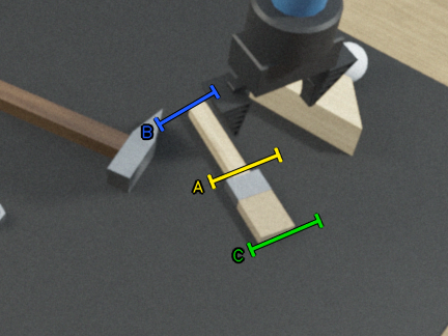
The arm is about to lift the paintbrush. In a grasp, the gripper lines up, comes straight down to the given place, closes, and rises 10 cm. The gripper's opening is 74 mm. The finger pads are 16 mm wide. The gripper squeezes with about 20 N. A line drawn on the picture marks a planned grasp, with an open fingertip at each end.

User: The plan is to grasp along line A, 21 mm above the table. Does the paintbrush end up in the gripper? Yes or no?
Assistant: No
